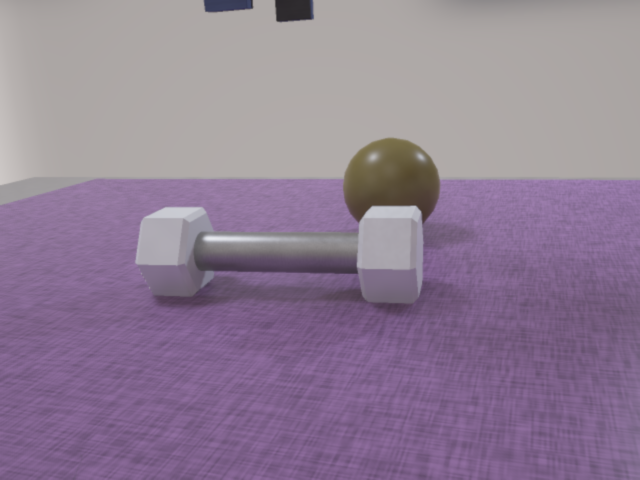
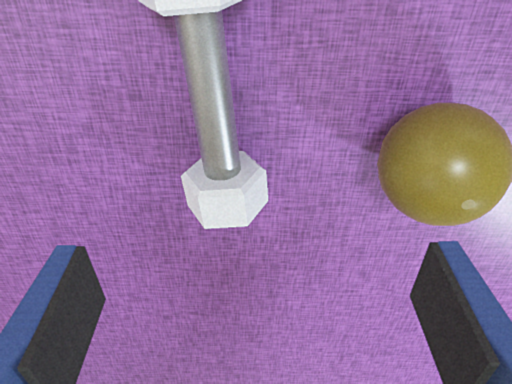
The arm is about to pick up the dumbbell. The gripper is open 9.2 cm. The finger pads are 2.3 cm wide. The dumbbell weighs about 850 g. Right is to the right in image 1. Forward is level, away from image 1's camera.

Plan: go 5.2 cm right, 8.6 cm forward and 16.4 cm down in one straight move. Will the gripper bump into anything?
Yes.
